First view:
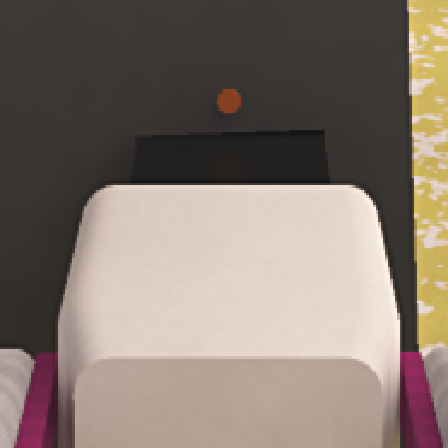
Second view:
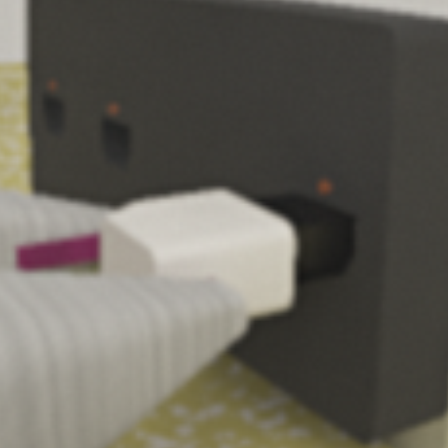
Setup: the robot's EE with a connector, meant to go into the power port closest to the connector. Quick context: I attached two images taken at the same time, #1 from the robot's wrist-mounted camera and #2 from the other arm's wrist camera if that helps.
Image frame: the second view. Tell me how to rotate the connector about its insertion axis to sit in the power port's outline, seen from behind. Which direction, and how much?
Counterclockwise, 2 degrees

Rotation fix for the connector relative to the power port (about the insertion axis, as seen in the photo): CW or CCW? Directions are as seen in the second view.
CCW
